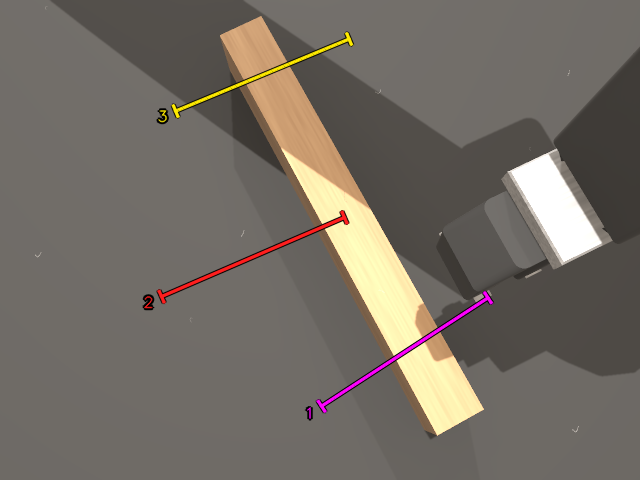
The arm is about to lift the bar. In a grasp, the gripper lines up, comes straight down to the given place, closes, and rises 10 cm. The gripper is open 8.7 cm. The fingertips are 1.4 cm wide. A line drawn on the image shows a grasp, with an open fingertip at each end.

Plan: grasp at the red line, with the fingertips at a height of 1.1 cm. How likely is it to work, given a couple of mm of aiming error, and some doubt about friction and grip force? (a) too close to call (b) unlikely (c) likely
b
